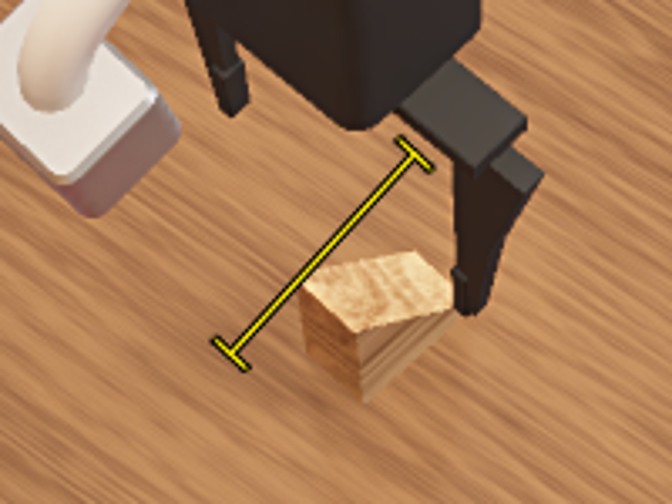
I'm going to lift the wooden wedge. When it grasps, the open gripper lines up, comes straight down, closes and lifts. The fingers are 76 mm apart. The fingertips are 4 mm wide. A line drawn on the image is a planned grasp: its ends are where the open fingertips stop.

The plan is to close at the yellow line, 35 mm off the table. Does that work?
No.
